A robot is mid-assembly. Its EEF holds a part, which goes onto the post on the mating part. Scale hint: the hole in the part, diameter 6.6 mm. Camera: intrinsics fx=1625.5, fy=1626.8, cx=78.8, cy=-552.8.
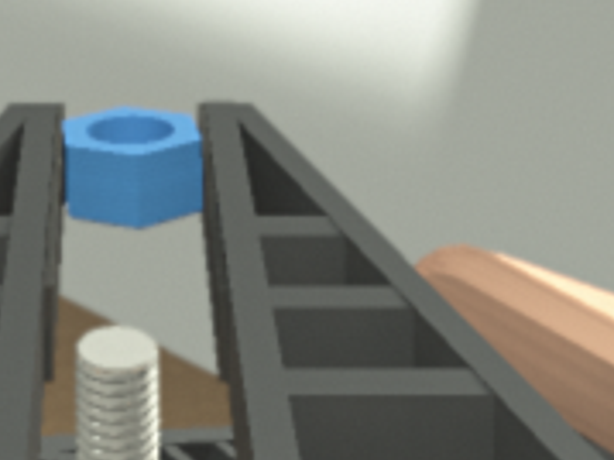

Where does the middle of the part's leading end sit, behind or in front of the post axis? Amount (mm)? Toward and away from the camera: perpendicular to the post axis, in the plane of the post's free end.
behind, 0.8 mm
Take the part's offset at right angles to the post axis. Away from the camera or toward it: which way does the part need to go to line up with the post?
toward
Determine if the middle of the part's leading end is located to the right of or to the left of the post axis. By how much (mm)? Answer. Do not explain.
right, 1.2 mm
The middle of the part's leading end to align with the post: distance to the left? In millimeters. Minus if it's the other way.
1.2
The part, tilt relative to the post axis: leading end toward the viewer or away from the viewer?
toward
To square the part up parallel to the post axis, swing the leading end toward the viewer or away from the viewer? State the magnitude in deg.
away, 5 degrees
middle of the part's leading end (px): (132, 202)
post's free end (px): (116, 346)
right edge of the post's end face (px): (156, 347)
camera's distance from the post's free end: 13.4 cm
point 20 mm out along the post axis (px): (114, 68)
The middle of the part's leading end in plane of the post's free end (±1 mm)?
no
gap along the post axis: 10.0 mm
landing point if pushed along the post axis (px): (133, 341)
